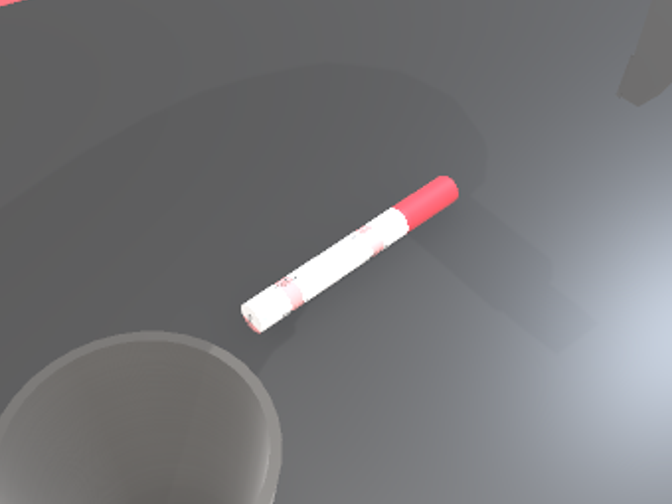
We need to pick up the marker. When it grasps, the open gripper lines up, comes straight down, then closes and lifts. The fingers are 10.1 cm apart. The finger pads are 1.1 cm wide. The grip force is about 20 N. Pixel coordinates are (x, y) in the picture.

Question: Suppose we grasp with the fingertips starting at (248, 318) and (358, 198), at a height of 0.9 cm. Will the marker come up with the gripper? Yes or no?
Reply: No
